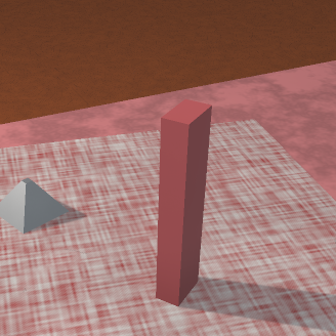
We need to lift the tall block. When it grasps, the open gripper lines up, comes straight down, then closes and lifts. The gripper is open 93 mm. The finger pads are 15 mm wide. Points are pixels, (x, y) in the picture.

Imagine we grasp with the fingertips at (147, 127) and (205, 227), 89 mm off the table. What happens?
A finger catches its edge, and pushes it aside.
